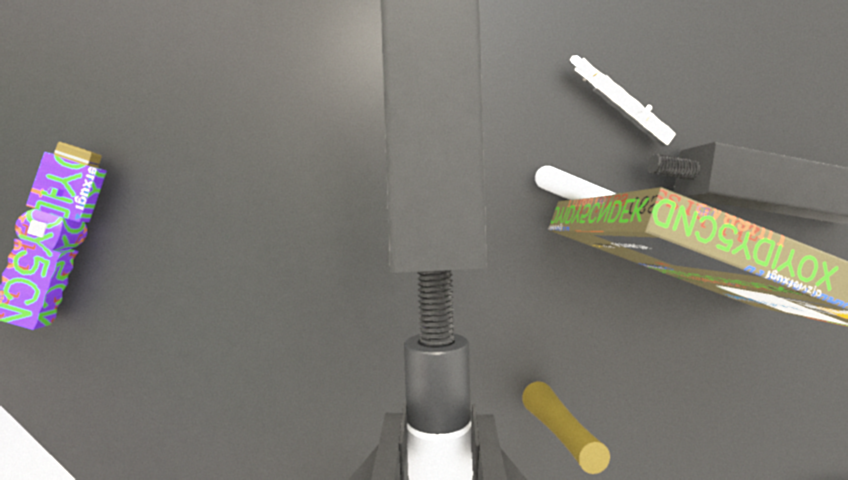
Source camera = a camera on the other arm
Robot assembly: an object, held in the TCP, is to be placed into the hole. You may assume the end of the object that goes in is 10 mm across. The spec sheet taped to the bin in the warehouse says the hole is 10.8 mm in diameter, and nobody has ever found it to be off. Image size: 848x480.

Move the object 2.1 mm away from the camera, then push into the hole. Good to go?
Yes. It's already straight, so go ahead.
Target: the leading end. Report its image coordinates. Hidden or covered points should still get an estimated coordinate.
[436, 339]
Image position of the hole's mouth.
[436, 341]
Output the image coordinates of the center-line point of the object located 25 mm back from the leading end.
[434, 251]
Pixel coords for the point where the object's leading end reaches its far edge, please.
[436, 334]
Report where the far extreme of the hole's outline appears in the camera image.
[436, 335]
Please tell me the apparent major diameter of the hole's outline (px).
38
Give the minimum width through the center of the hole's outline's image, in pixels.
12
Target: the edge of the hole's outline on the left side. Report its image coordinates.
[417, 341]
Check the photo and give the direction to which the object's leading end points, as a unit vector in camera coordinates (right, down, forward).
[0.03, 1.00, 0.09]
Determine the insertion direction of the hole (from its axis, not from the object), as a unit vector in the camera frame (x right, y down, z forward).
[0.03, 1.00, 0.09]
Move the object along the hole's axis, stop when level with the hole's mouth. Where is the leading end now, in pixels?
[437, 343]
